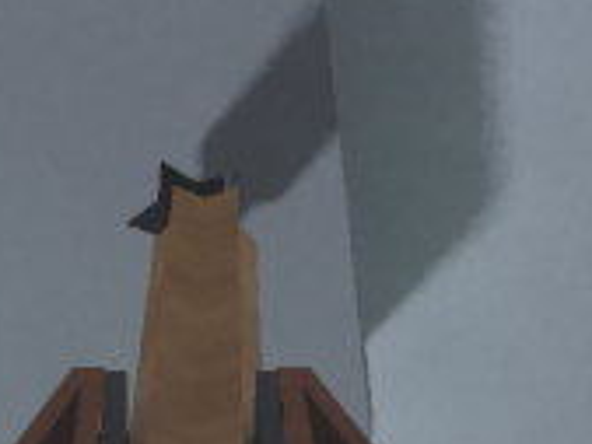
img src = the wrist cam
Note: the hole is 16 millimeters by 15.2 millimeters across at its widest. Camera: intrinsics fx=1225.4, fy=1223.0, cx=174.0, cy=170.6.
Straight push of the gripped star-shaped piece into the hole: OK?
No. Swing the gripped star-shaped piece's tail end 2° right and 2° closer to the camera, pivoting on its tip. Roll it 10° clockwise, as seen from its tail end. Shift the gripped star-shaped piece 2 mm left. Then push it straight in.

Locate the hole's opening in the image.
(190, 215)

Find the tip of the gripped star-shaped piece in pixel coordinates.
(205, 225)

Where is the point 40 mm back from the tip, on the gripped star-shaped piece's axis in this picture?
(197, 404)

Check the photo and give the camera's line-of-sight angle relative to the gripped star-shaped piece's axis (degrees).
25°

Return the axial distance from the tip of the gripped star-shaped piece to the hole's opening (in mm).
4 mm

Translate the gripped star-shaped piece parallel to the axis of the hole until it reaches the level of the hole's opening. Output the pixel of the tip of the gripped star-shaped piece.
(204, 214)
